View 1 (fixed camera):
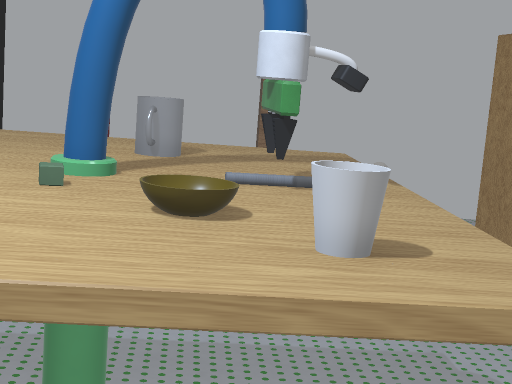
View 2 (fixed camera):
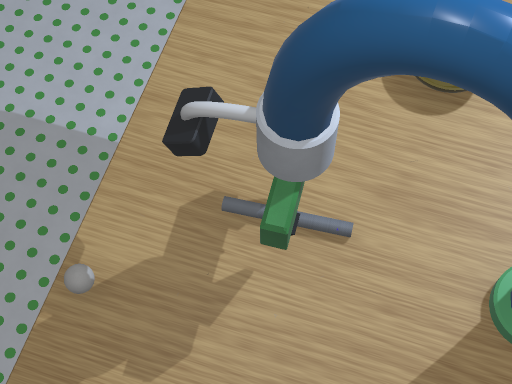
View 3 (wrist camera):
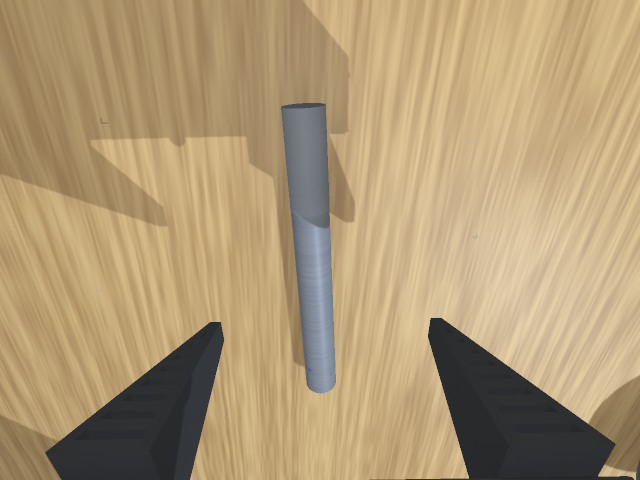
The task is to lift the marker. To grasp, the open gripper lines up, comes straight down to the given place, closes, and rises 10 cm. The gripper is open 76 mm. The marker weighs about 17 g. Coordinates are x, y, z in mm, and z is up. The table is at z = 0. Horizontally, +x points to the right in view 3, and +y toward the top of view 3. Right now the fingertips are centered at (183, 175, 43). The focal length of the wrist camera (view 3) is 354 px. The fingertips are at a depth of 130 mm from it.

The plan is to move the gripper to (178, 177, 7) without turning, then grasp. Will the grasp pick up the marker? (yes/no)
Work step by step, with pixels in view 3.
Open fingertips: (231, 273) and (398, 270)
Their height above the table: 7 mm
Way in: clear.
The fingers overlap it by 9 mm from their tips.
Width at the pads: 15 mm
Once gripped, the pads press on it head-on.
Weight: about 17 g
Center of mass: (314, 270), 2 mm horizontally from the middle of where it's gripped
The pads can hold that.
Answer: yes
